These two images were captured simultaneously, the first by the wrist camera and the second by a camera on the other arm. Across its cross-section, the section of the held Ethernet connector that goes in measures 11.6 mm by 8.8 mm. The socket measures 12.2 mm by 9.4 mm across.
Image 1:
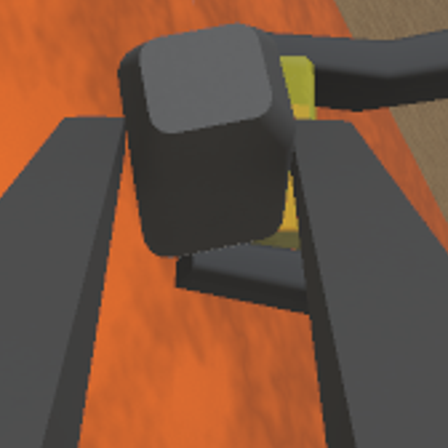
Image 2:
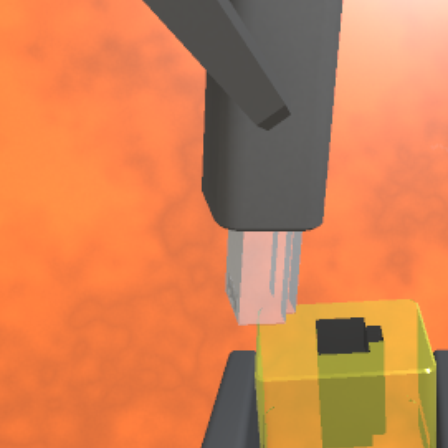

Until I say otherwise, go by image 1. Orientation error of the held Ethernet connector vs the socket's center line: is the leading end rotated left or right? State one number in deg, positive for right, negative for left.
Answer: -2

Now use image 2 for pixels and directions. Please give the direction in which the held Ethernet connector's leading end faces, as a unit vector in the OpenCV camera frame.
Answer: [-0.10, 0.89, 0.44]

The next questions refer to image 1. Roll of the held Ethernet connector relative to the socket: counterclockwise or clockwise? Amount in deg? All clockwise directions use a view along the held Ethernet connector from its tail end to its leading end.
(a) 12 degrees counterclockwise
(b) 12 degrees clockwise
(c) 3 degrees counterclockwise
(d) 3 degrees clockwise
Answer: a

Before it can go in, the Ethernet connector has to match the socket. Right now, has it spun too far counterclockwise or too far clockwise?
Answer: counterclockwise

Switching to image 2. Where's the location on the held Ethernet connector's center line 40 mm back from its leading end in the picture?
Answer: [272, 23]

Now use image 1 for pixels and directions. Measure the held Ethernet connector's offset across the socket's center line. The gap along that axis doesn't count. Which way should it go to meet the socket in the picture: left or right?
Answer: Right

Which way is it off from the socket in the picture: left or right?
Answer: Left

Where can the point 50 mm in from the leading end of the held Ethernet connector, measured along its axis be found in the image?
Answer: [205, 83]

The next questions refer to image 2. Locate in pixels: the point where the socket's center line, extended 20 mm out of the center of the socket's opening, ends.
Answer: [336, 201]

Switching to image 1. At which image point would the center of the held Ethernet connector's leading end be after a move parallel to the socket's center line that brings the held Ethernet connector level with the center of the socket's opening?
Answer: [208, 230]

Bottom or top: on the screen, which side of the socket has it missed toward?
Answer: bottom

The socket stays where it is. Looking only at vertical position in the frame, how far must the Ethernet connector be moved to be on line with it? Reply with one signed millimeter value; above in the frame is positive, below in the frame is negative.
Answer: +12.2 mm

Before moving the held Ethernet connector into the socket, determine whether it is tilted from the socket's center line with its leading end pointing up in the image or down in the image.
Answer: Down

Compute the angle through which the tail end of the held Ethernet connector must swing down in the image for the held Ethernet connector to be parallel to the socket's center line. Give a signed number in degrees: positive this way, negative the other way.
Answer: 7

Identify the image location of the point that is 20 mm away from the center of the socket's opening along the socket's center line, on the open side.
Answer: [226, 104]

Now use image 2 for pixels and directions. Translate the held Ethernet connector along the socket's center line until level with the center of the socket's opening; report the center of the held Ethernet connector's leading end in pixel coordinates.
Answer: [256, 331]

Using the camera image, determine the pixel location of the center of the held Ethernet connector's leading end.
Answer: [254, 307]

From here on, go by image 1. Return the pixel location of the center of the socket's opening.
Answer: [229, 139]

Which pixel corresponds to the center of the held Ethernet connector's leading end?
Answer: [207, 226]

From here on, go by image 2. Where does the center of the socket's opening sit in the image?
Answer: [341, 335]

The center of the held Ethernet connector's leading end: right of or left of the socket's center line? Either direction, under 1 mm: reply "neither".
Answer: Left
